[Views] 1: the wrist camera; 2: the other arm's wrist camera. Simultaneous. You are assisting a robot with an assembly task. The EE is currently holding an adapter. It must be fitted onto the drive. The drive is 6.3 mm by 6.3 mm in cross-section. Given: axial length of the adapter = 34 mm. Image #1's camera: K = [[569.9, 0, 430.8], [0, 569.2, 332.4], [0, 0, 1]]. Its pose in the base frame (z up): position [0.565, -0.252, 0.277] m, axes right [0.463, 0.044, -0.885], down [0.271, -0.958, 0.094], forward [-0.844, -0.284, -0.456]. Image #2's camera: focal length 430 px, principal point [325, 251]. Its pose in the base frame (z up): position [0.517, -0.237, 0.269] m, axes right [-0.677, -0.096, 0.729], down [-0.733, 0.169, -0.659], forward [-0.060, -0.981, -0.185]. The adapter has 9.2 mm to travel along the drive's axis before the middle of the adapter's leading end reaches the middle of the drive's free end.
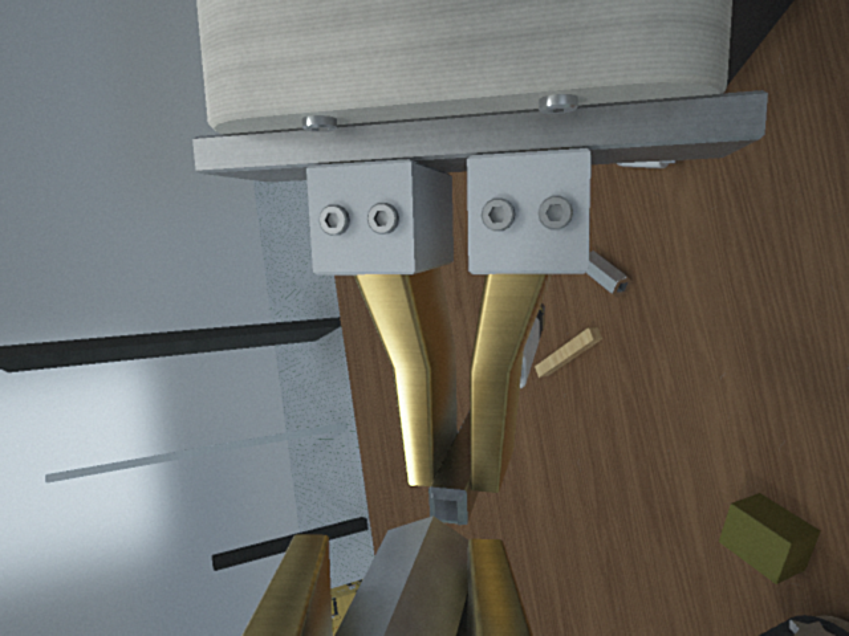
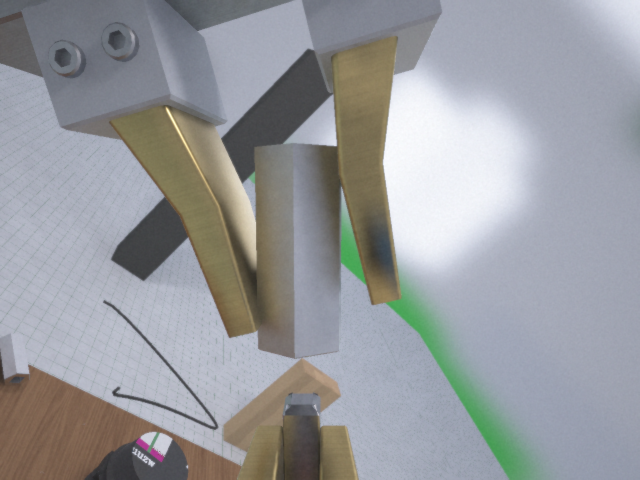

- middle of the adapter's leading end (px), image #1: [433, 559]
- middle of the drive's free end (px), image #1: [446, 510]
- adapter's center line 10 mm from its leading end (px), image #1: [413, 611]
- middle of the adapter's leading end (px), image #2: [301, 343]
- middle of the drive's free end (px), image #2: [302, 398]
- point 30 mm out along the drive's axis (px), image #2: [300, 228]
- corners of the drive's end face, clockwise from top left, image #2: [288, 391], [317, 391], [316, 406], [286, 406]
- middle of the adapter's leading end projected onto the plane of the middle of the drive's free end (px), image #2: [301, 392]
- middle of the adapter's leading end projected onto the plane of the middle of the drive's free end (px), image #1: [448, 523]
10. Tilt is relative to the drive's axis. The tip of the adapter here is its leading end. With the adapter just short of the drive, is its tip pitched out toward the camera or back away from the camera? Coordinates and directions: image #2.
Out toward the camera
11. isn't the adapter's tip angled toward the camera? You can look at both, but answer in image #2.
yes
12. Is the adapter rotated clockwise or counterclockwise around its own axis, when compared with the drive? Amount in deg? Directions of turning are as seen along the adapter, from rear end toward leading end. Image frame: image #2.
clockwise, 4°
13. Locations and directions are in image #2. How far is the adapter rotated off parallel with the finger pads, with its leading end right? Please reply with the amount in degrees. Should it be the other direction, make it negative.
-14
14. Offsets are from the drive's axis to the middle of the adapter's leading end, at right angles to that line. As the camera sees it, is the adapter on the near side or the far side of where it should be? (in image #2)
the far side
